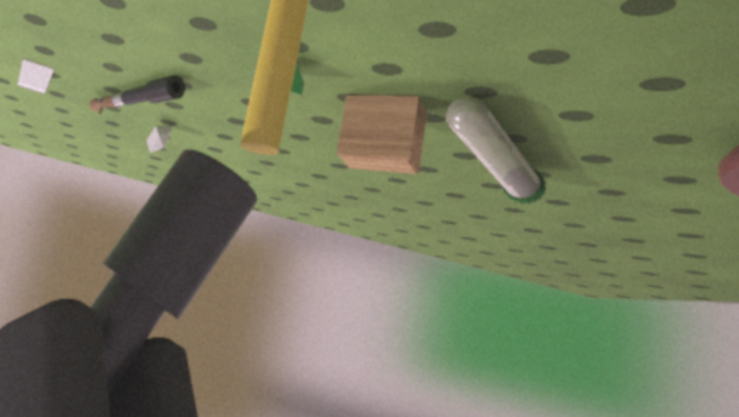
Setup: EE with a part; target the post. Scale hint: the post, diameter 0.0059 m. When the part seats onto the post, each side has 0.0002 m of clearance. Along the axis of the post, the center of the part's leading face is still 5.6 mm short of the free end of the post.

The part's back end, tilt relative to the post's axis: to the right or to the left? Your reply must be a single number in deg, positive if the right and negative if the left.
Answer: -21
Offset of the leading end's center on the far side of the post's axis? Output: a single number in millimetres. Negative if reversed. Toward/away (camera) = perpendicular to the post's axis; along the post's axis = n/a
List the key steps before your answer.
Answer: Leading end at (220, 175), post at (259, 148)
Gap along the axis ≈ 5.6 mm
Pushed straight on, it lands at (227, 140)
Its miss has a component of 1.6 px nearer to the camera
Scale that way ≈ 1.75 px/mm
Offset = 1.6 / 1.75 = 0.9 mm
Answer: -0.9
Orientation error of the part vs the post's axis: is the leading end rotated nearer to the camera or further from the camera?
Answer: further
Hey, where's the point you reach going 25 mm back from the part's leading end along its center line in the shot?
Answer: (124, 313)
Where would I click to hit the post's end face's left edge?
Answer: (240, 144)
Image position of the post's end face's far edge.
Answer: (257, 153)
